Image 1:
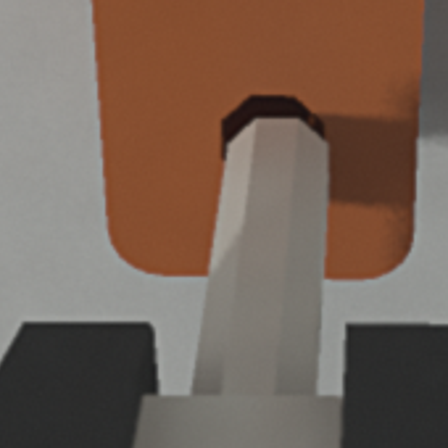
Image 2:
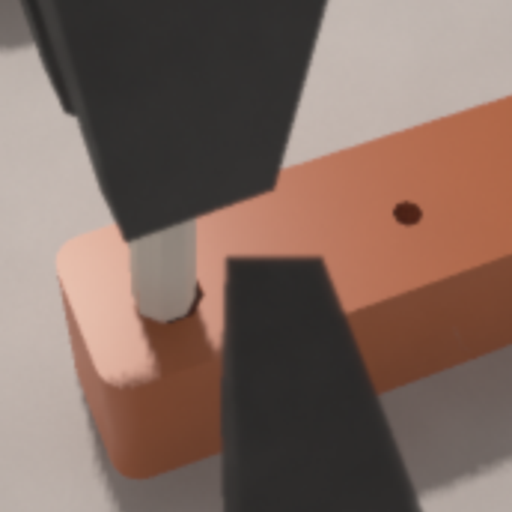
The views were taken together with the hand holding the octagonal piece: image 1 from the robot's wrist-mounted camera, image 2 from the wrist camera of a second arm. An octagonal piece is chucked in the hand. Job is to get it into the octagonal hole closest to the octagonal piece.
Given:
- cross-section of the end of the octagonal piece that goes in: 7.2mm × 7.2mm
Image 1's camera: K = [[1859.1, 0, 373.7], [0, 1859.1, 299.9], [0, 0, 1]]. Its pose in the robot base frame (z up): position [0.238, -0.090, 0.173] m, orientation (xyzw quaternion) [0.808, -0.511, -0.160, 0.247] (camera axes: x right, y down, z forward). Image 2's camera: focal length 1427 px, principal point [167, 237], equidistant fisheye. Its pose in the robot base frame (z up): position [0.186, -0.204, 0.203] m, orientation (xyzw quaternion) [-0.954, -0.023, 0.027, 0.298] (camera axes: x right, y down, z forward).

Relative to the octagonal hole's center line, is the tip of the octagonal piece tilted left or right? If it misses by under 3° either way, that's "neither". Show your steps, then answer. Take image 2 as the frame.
Tip at [163, 294]
10 mm back along its center line: [162, 247]
If it were straight, that would be at [160, 248]
The difference has a component of 2.1 px right
At about 8.67 px/mm, that's 2.1 / 8.67 = 0.2 mm
Its back end leans asin(0.2 / 10) = 1° that way, so its tip points left
Final answer: neither
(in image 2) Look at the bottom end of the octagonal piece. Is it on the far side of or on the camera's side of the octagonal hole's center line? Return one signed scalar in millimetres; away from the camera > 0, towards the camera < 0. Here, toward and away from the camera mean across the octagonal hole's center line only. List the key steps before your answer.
Image 2: tip at [163, 294], octagonal hole at [171, 294]
Image 1: tip at [278, 162], octagonal hole at [273, 141]
Let g be the gap along the axis, d the offset away from image 2's camera, and s the offset to the right in image 2
s ≈ -0.9 mm
In image 2 it looks 0.0 mm out along the axis: 0.54 g + 0.84 d = 0.0
In image 1 it looks 0.6 mm across the axis (right is positive): -0.98 d + 0.2 s = 0.6
Solving: g = 1.2 mm, d = -0.8 mm
Final answer: -0.8
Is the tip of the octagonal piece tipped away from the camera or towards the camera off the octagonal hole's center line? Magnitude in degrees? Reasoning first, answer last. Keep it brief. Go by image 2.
Tip at [163, 294]
10 mm back along its center line: [162, 247]
If it were straight, that would be at [160, 248]
The difference has a component of 0.5 px away from the camera
At about 7.19 px/mm, that's 0.5 / 7.19 = 0.1 mm
Its back end leans asin(0.1 / 10) = 1° that way, so its tip points towards the camera
Final answer: towards, 1°
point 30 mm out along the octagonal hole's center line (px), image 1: [246, 391]
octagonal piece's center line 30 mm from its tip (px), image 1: [254, 408]
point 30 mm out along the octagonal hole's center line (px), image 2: [160, 139]
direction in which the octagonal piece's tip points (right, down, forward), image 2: [0.01, 0.58, 0.82]
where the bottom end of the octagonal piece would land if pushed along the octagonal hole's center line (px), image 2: [164, 300]
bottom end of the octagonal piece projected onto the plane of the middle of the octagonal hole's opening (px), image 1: [279, 154]
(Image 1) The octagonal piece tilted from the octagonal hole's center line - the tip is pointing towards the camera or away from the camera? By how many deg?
away, 1°
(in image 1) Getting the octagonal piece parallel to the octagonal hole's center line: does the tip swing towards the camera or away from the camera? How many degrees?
towards, 1°
